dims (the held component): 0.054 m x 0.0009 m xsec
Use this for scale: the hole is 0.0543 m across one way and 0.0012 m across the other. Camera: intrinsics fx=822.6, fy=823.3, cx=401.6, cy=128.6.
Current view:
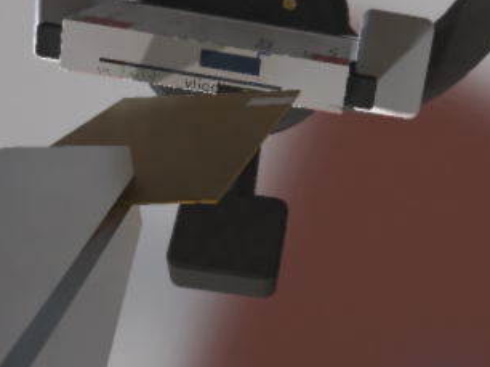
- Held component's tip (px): [211, 95]
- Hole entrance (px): [191, 74]
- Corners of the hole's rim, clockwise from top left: [103, 57], [278, 86], [277, 90], [102, 61]
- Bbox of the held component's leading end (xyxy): [128, 89, 296, 100]
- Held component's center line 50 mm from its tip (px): [150, 147]
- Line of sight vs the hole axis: 16°
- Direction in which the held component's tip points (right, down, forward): [0.07, -0.29, 0.95]
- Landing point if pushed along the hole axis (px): [213, 92]
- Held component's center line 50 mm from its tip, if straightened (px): [173, 141]

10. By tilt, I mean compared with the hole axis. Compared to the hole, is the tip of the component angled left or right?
Right.

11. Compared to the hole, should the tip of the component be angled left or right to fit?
Left.

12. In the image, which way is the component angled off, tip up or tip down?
Tip up

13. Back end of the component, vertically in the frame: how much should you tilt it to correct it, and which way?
2°, up

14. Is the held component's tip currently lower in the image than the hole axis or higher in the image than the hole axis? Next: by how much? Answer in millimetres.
Lower, 5.7 mm

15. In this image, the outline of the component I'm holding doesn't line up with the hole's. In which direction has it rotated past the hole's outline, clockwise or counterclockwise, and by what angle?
Counterclockwise, 14°.
